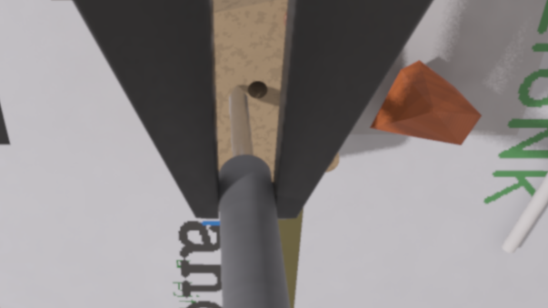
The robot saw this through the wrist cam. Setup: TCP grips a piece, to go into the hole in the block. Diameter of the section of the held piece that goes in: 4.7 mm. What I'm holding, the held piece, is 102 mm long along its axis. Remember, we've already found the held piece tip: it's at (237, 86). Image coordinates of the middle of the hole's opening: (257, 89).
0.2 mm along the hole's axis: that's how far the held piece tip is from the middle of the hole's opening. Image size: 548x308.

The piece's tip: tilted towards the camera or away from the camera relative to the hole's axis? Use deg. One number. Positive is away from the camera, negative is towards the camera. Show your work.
If it were straight, the piece would be seen about 28° from end-on
It's seen about 27° from end-on
Its tail end leans 28 - 27 = 1° towards the camera, so its tip points away from the camera
Answer: 1
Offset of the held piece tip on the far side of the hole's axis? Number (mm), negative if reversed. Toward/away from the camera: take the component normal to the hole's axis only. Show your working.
Tip at (237, 86), hole at (257, 89)
Gap along the axis ≈ 0.2 mm
Pushed straight in, it lands at (237, 86)
Its miss has a component of 4.6 px towards the camera
Scale that way ≈ 3.51 px/mm
Offset = 4.6 / 3.51 = 1.3 mm
Answer: -1.3
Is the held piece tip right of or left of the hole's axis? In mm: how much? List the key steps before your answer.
Tip at (237, 86), hole at (257, 89)
Gap along the axis ≈ 0.2 mm
Pushed straight in, it lands at (237, 86)
Its miss has a component of 20.4 px left
Scale that way ≈ 3.9 px/mm
Offset = 20.4 / 3.9 = 5.2 mm
Answer: left, 5.2 mm
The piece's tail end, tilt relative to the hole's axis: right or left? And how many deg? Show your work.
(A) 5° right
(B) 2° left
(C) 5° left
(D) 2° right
Tip at (237, 86)
50 mm back along its center line: (247, 203)
If it were straight, that would be at (237, 207)
The difference has a component of 9.4 px right
At about 5.1 px/mm, that's 9.4 / 5.1 = 1.8 mm
Its tail end leans asin(1.8 / 50) = 2° that way, so its tip points left
Answer: D
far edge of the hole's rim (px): (257, 98)
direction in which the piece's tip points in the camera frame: [-0.04, -0.62, 0.79]
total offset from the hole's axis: 5.4 mm
